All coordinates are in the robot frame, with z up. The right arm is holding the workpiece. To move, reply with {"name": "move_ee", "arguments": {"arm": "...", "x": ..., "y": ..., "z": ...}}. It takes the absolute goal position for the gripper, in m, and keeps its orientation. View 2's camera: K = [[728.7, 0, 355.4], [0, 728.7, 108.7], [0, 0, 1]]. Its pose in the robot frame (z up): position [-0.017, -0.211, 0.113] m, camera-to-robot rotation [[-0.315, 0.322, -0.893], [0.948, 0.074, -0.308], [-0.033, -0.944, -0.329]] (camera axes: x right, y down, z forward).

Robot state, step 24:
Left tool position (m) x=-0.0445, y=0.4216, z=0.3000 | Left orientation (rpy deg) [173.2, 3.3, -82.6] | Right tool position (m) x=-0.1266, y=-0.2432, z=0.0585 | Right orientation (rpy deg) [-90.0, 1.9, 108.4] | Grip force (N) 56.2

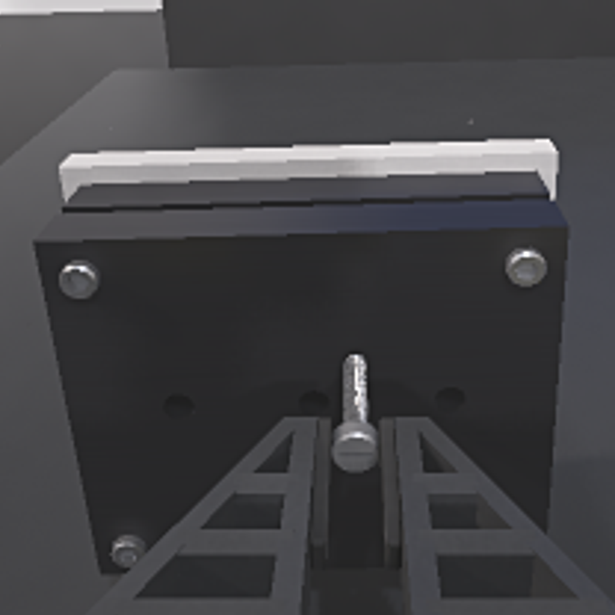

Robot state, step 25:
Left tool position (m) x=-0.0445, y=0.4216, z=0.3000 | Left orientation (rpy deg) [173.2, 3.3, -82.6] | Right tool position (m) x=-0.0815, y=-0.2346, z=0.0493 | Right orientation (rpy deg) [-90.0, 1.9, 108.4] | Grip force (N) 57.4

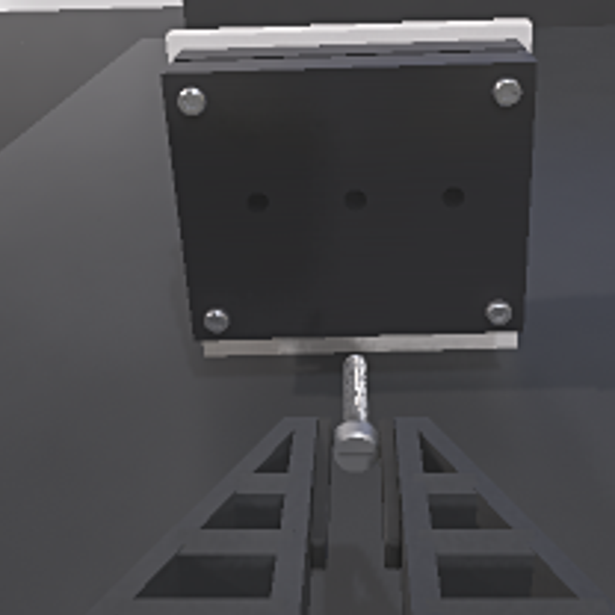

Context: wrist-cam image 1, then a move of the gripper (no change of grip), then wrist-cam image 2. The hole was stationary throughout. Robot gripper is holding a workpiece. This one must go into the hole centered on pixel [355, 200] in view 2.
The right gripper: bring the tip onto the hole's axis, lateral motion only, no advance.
{"name": "move_ee", "arguments": {"arm": "right", "x": -0.0815, "y": -0.2346, "z": 0.0504}}
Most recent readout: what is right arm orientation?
[-90.0, 1.9, 108.4]
